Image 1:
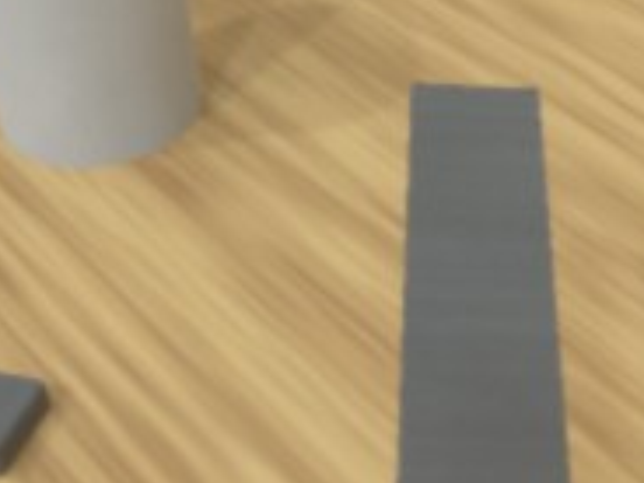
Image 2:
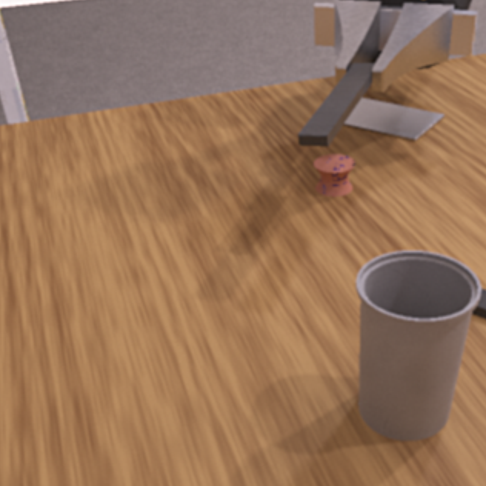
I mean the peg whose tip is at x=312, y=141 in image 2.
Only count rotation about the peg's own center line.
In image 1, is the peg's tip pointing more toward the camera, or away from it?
Away
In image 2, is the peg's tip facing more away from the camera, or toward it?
Toward
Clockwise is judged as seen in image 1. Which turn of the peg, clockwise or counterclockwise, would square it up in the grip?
Counterclockwise
